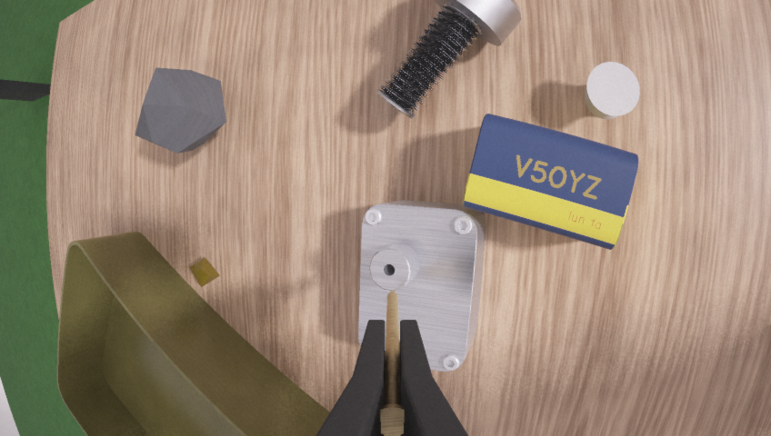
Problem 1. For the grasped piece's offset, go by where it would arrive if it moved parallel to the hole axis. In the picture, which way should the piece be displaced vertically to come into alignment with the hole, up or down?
Up
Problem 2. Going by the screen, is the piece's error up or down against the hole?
The error is down on the screen.
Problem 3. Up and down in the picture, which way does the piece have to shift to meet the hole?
Up
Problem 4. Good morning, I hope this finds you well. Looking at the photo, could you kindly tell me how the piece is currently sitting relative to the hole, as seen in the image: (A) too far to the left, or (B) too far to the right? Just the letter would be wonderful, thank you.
B
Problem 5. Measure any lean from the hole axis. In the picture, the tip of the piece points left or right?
left
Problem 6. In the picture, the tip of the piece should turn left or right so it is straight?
right
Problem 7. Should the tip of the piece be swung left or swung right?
It should be swung right.
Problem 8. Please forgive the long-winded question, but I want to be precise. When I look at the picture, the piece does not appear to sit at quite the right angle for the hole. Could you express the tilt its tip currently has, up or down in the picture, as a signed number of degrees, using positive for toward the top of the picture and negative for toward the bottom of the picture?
+8°
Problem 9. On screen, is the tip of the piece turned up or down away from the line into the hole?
up
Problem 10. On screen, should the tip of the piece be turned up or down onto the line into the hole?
down
